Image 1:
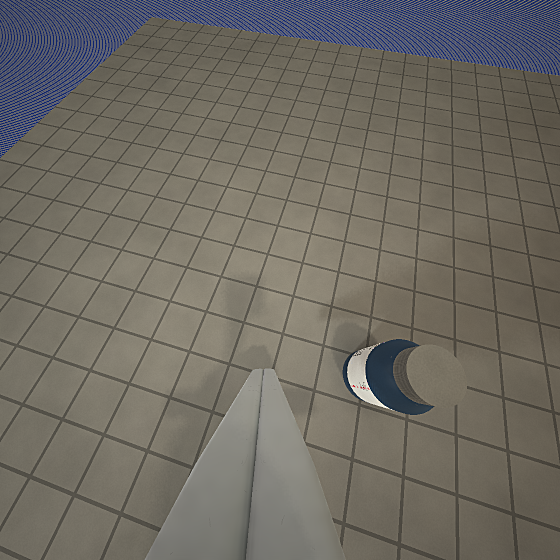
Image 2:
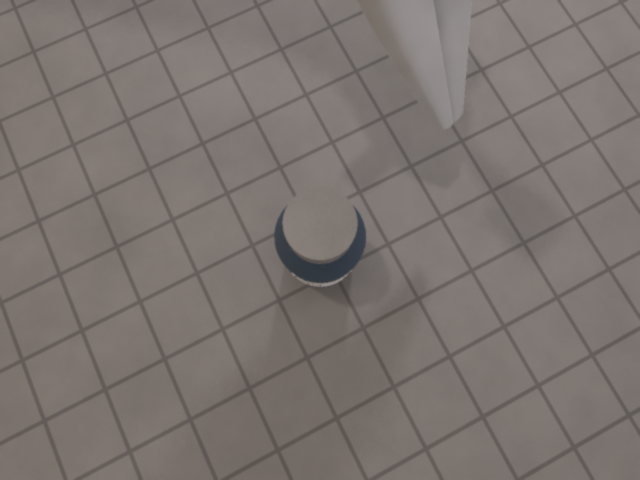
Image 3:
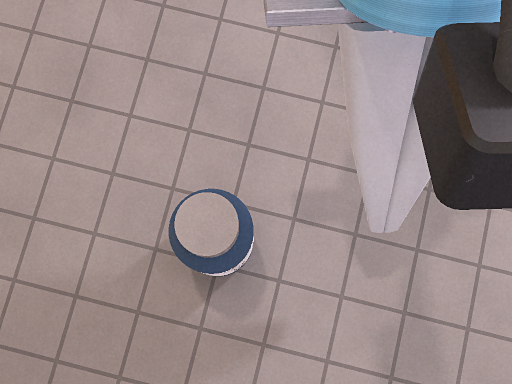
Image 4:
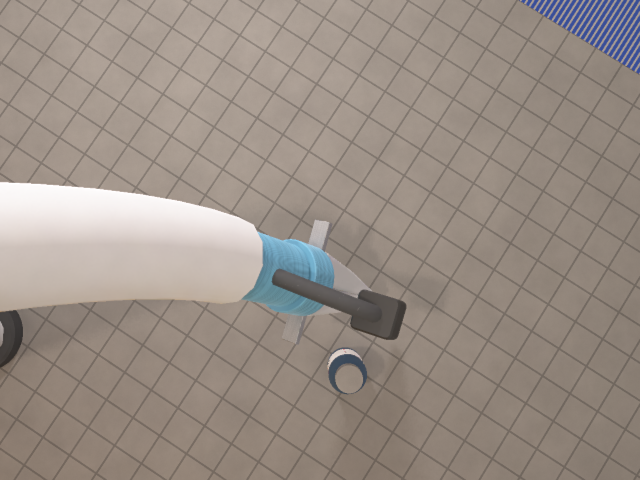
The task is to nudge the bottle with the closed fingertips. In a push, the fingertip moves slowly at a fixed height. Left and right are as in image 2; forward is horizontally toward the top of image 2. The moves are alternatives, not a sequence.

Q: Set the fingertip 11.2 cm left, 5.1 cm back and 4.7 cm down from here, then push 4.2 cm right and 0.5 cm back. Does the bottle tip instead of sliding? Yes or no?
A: No

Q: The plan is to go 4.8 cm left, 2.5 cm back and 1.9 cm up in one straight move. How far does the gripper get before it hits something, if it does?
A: All the way

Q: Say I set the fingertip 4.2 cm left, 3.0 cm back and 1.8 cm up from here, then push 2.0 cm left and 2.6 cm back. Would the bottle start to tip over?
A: Yes

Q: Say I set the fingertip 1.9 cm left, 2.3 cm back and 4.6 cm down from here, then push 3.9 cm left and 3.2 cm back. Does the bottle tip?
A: No

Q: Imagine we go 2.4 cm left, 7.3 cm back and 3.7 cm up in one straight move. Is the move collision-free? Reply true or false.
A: true

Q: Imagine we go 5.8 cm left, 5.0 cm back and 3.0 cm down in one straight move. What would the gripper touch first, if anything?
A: The bottle

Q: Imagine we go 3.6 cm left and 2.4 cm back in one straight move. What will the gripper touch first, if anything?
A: Nothing

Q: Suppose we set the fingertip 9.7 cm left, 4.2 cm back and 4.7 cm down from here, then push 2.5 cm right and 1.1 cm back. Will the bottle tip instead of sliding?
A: No
